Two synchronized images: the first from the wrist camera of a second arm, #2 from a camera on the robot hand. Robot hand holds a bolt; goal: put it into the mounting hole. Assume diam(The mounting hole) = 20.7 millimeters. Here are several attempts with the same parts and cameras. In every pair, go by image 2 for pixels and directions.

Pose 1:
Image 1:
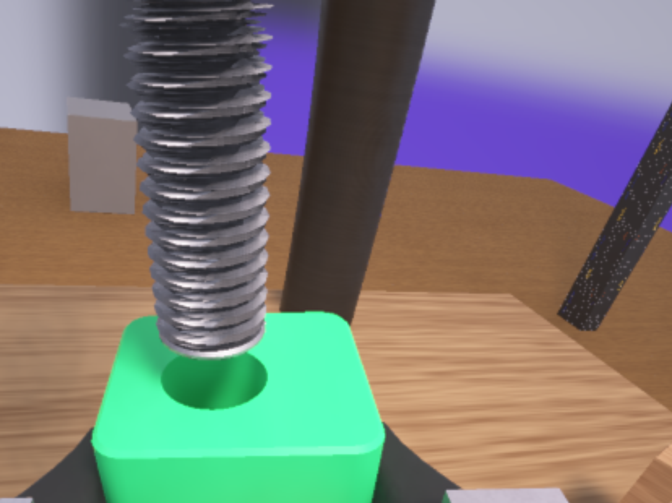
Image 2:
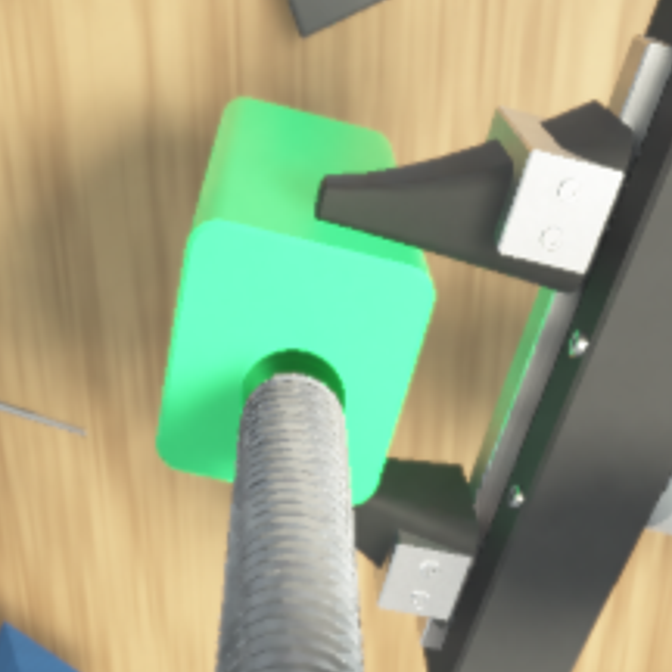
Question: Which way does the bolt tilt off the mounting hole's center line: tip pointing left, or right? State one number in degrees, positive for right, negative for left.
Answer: 0
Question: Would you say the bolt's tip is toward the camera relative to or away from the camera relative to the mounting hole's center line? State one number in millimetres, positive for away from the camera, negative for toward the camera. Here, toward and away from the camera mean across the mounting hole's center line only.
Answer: 0.0
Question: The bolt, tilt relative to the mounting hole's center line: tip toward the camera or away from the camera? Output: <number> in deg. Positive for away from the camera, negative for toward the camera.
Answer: 0
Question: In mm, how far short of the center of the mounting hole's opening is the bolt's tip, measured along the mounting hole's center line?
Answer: 9.8 mm

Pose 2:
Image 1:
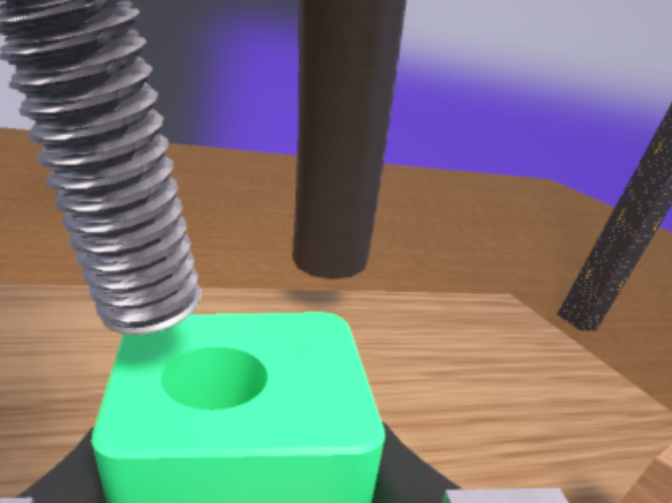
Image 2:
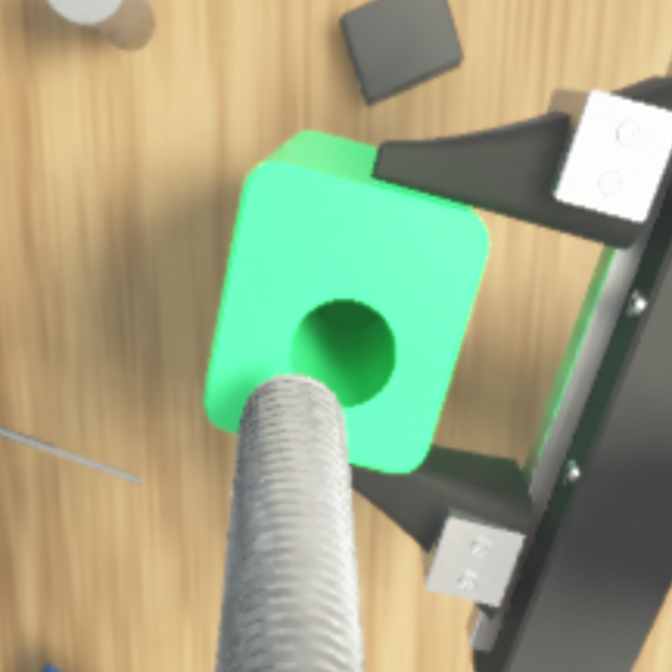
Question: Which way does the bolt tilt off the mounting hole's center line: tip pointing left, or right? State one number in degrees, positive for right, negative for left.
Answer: -4
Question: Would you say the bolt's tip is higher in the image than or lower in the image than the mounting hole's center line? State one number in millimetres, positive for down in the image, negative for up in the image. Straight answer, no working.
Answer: +9.8
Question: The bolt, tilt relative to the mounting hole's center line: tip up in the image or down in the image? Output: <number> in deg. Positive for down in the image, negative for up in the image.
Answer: -9
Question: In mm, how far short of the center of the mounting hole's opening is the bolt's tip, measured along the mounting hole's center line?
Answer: 11.8 mm

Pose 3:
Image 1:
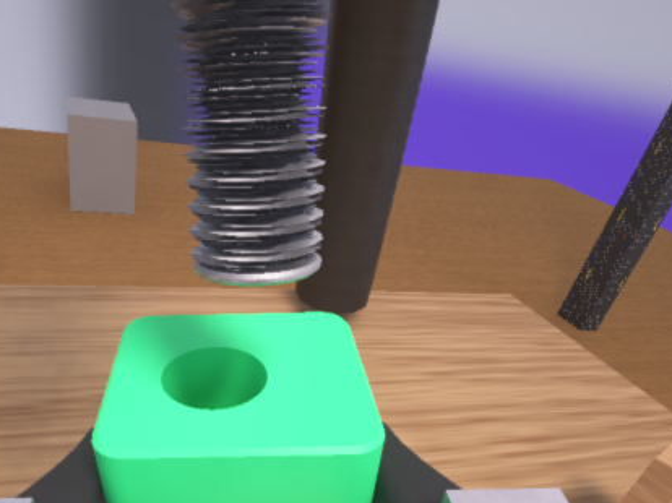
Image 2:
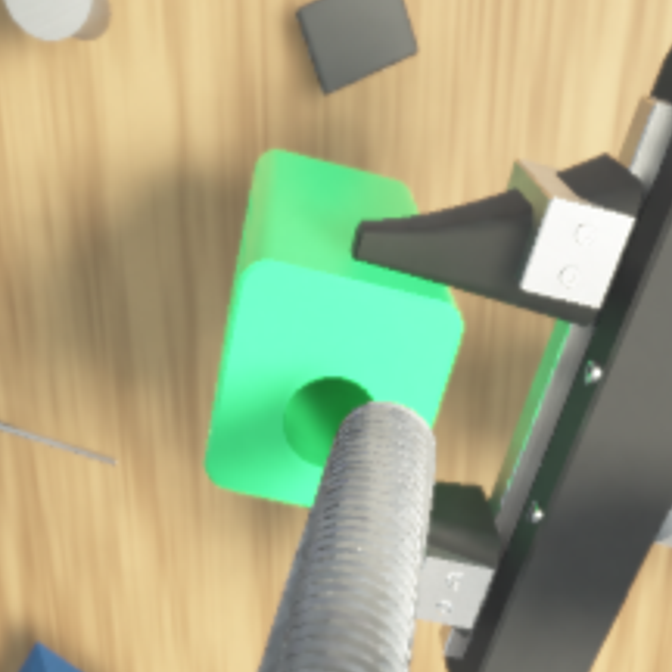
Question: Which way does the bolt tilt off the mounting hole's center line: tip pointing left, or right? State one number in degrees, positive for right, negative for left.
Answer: +9
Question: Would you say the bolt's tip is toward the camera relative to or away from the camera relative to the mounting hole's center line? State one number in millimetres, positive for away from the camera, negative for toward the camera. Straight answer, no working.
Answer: -4.4
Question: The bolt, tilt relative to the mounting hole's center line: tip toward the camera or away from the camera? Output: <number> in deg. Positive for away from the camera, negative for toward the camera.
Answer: +2
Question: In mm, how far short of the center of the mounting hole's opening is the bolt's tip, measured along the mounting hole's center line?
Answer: 25.9 mm
